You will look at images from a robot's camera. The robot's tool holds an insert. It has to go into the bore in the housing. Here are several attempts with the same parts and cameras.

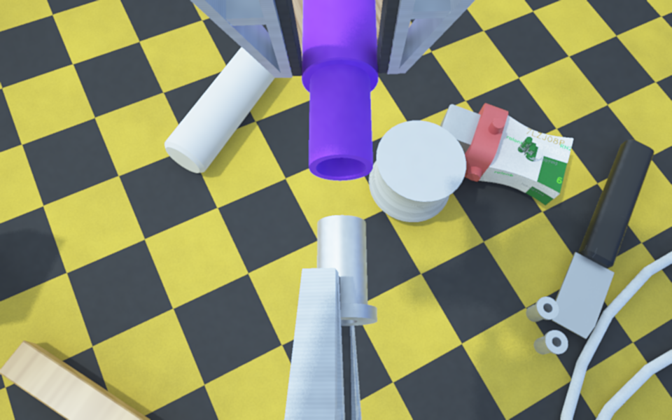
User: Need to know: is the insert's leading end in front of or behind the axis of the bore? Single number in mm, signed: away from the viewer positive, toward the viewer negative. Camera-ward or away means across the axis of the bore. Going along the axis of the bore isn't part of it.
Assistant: 0
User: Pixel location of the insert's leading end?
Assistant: (341, 223)

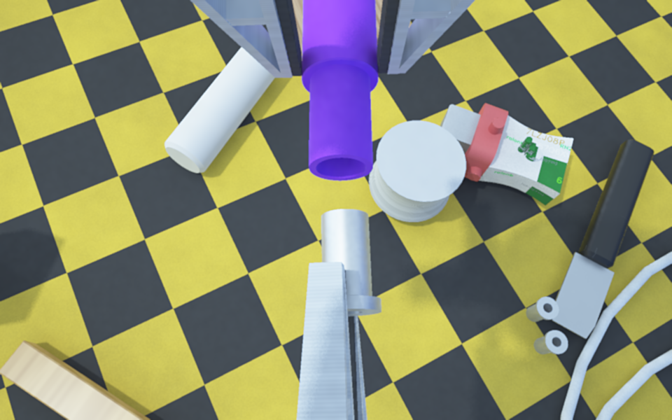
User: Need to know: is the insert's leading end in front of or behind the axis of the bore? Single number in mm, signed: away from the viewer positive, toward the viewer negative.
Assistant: 1
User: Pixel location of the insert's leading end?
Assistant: (344, 216)

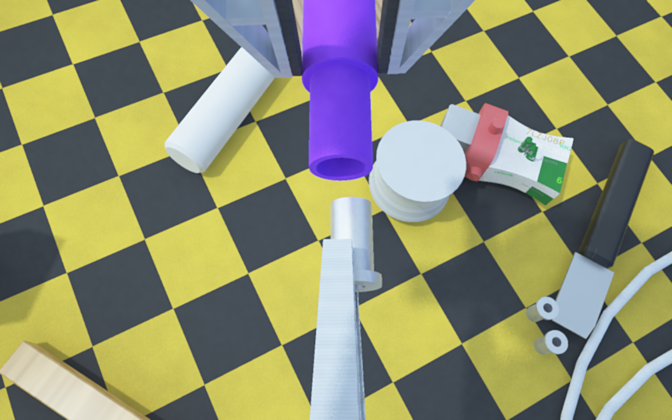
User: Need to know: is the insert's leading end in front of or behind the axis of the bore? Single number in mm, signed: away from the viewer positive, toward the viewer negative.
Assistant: 13
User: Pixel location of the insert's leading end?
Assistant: (351, 204)

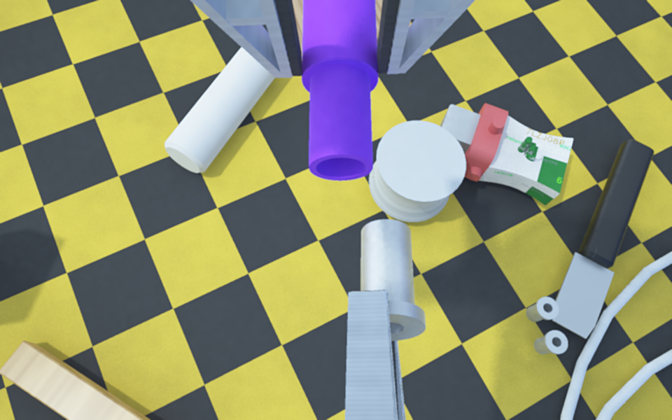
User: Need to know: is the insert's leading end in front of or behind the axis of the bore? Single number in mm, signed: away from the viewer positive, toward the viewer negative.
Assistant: -1
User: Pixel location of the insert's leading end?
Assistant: (385, 232)

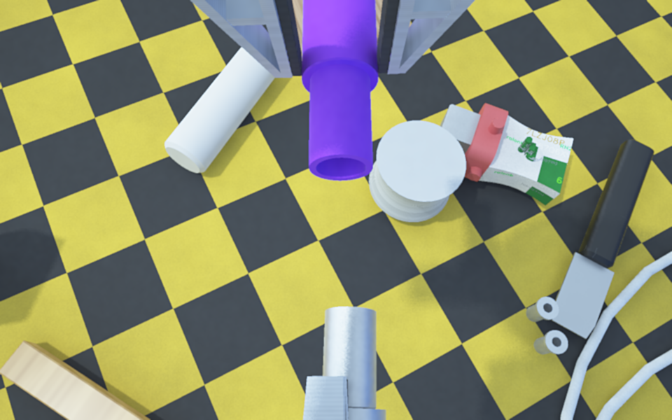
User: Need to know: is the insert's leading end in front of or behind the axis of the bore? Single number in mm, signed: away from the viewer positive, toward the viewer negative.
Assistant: 0
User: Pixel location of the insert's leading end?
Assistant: (350, 311)

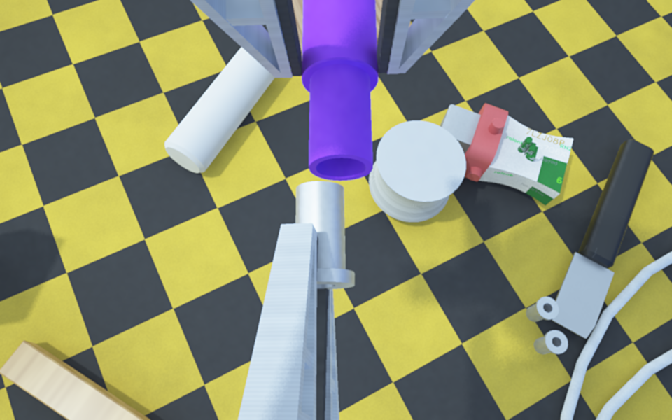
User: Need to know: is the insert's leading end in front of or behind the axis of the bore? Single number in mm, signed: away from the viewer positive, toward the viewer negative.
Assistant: -2
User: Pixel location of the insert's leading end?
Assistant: (320, 188)

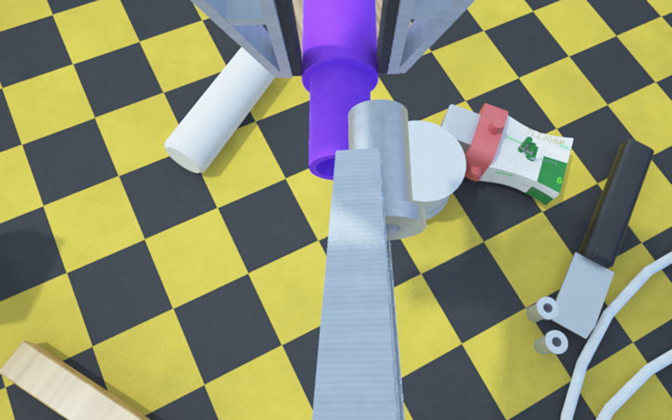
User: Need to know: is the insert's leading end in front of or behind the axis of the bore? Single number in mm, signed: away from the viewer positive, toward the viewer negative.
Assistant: -20
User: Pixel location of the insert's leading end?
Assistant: (377, 114)

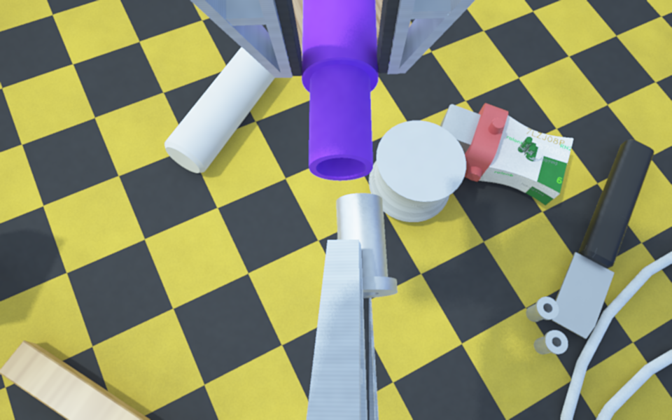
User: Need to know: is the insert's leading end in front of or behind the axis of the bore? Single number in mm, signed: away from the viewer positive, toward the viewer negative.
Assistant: 2
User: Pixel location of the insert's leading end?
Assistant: (359, 200)
